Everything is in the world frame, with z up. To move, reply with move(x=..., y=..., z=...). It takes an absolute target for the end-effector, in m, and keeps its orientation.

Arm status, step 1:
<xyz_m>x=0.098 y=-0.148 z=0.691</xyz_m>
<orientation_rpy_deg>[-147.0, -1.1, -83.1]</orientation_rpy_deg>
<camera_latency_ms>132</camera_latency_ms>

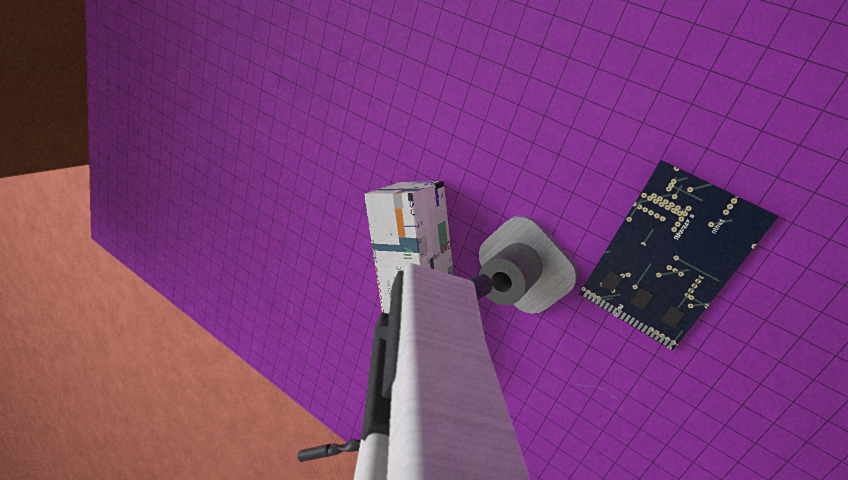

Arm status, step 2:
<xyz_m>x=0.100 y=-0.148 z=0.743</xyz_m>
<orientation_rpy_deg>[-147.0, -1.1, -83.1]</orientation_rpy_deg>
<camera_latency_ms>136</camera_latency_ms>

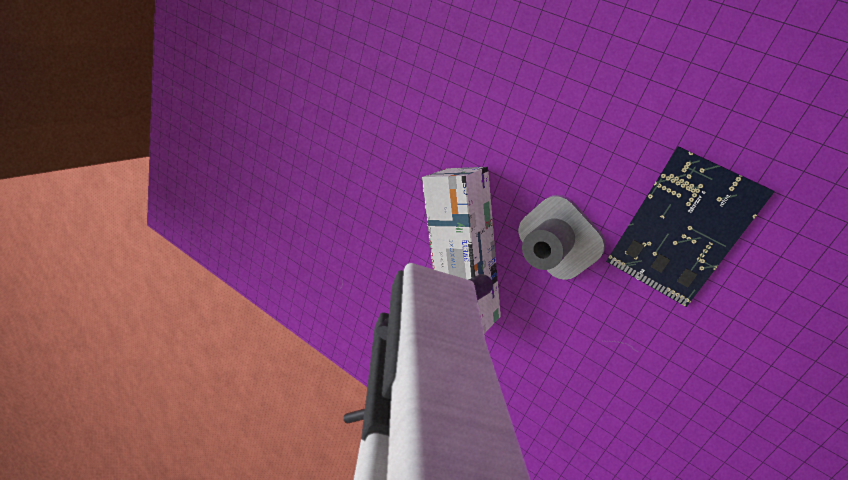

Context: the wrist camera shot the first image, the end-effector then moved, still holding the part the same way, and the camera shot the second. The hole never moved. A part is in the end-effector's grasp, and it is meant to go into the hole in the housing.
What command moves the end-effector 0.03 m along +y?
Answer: move(x=0.100, y=-0.118, z=0.743)
